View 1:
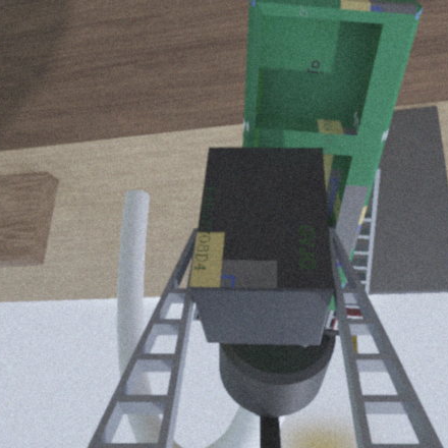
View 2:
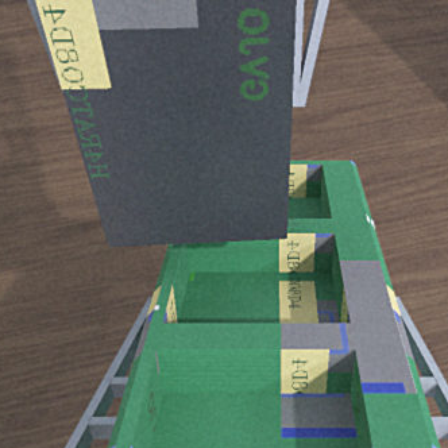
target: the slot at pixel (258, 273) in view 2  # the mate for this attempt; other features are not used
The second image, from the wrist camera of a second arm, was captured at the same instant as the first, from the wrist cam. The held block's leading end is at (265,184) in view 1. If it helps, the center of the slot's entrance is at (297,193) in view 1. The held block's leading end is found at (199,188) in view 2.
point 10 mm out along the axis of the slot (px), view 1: (298,207)
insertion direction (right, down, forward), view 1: [0.02, -0.65, 0.76]
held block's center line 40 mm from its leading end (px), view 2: (179,16)
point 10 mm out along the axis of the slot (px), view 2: (258,235)
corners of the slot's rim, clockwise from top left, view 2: (185,233), (334,233), (350,323), (162,323)
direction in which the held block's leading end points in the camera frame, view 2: [-0.01, 0.62, 0.78]
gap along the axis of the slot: 16 mm
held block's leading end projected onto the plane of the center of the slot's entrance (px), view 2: (204,245)
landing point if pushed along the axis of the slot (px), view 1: (266,163)

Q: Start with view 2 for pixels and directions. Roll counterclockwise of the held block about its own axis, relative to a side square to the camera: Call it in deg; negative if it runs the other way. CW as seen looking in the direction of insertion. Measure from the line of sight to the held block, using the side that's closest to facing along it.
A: -4

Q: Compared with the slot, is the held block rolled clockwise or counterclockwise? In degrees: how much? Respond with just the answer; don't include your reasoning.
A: counterclockwise, 4°

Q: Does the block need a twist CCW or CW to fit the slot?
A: It needs a 4° twist CW.

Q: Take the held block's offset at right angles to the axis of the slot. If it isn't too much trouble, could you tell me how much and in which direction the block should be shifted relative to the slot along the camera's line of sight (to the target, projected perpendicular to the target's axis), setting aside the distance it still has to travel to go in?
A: 15 mm toward the camera

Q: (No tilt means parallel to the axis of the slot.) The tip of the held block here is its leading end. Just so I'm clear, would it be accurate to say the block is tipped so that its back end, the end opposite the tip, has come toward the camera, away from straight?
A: Yes

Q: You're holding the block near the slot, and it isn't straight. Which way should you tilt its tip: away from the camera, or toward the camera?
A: toward
